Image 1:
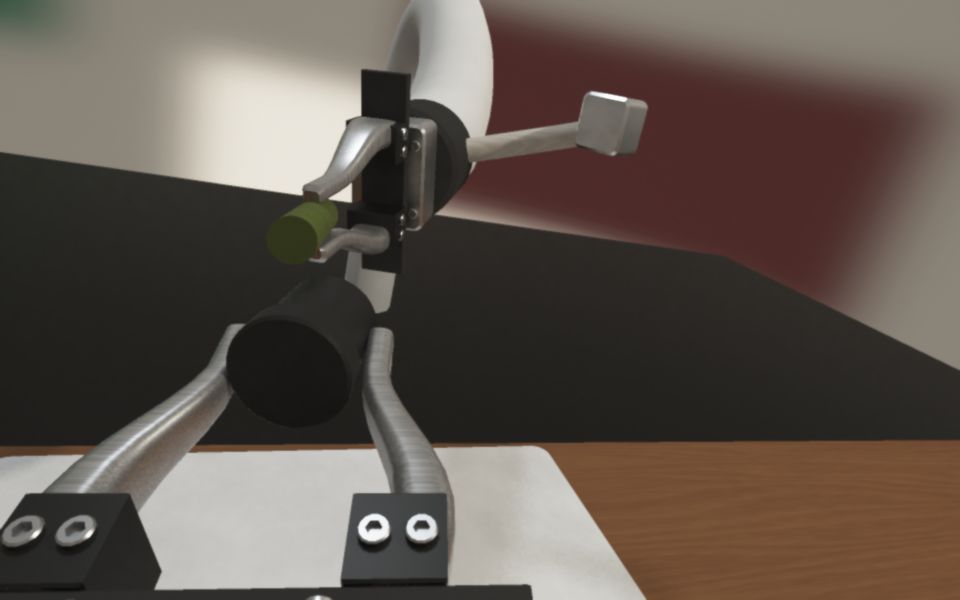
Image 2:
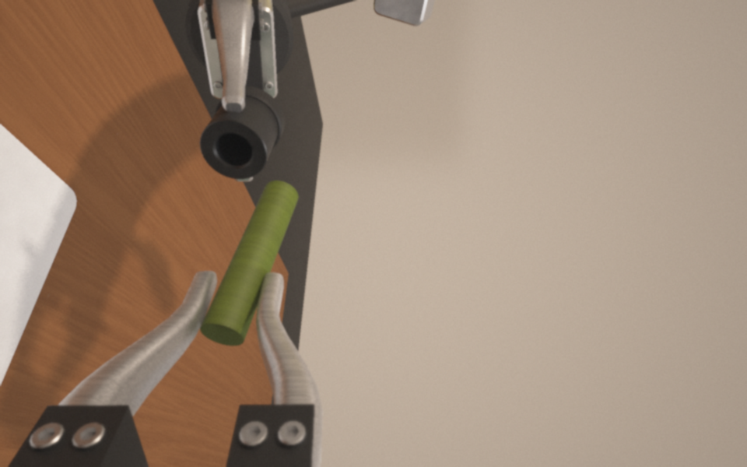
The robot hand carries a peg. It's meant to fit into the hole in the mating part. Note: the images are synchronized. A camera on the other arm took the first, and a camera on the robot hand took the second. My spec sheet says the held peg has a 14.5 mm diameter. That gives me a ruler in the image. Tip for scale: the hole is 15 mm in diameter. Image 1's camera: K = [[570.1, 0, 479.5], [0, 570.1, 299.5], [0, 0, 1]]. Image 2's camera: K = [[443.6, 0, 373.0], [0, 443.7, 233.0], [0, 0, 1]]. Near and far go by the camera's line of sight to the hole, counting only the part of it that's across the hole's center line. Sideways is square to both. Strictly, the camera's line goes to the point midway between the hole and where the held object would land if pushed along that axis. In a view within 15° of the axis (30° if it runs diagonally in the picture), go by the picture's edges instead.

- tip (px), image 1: (292, 240)
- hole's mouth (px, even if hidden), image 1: (330, 320)
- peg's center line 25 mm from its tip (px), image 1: (304, 228)
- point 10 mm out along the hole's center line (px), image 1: (340, 307)
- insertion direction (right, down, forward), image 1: [-0.06, 0.36, -0.93]
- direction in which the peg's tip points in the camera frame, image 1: [0.15, 0.26, -0.96]
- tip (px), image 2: (281, 193)
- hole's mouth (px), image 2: (233, 151)
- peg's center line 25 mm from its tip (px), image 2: (262, 238)
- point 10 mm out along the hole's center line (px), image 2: (226, 162)
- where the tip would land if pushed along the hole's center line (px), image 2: (284, 183)
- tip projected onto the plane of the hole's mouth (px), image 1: (281, 247)
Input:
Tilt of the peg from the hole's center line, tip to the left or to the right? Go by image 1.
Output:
right
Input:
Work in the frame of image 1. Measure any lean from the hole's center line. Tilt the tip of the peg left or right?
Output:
Left
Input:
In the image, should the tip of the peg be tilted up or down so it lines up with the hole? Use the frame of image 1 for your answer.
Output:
down
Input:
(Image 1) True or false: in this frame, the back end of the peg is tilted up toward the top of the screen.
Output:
False
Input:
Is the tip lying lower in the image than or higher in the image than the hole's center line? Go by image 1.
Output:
higher
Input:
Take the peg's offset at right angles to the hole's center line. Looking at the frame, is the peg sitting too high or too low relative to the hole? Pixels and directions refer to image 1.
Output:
Too high
